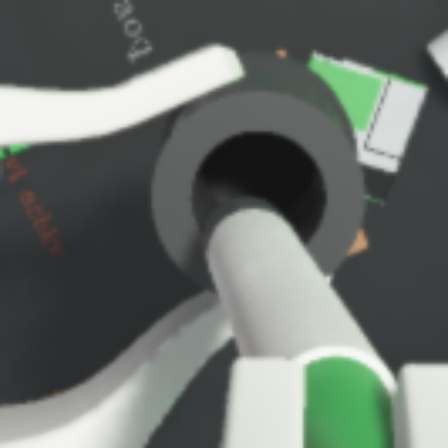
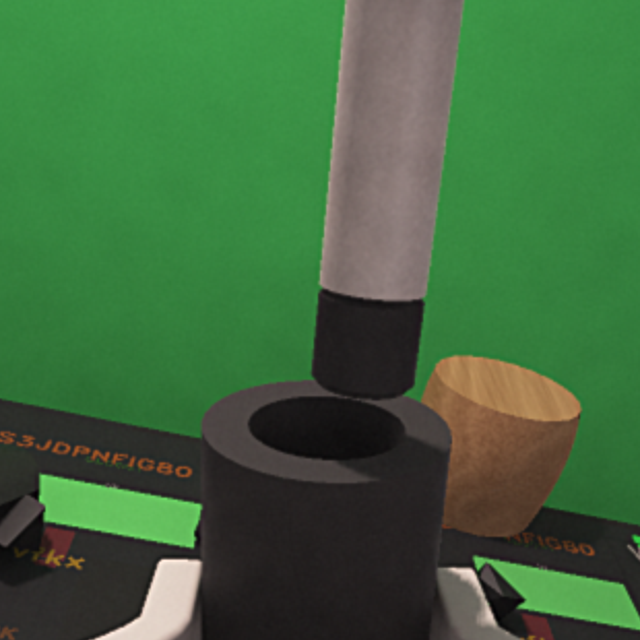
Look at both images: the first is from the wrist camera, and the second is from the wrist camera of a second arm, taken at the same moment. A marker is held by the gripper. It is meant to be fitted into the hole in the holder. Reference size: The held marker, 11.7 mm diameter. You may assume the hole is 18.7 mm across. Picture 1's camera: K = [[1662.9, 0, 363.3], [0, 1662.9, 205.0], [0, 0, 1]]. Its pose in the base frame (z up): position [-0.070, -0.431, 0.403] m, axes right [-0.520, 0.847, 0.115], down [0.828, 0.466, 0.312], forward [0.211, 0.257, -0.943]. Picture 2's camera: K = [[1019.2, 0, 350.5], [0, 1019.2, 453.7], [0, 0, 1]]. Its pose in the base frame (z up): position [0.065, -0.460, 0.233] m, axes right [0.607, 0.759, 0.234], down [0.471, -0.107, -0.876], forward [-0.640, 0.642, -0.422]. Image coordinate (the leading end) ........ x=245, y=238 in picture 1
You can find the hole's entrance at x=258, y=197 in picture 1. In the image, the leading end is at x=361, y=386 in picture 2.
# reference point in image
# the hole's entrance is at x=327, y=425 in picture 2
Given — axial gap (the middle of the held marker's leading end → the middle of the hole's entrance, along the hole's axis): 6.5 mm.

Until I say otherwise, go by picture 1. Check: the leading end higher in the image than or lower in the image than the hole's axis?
Lower

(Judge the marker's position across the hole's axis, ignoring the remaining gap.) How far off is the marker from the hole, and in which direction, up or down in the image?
4.6 mm down

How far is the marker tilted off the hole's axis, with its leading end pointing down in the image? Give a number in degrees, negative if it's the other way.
-0.4

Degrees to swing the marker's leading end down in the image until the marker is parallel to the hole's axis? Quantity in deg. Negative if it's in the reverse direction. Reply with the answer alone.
0.4

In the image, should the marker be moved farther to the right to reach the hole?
Yes

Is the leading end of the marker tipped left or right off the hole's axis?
Left
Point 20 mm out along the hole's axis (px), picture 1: x=258, y=221
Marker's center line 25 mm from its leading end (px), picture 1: x=263, y=275
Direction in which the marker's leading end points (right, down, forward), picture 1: [-0.16, -0.16, 0.97]
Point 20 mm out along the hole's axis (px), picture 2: x=336, y=259
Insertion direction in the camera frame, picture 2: [-0.06, 0.90, 0.43]
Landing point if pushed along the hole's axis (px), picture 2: x=358, y=439
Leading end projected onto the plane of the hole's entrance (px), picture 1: x=245, y=230
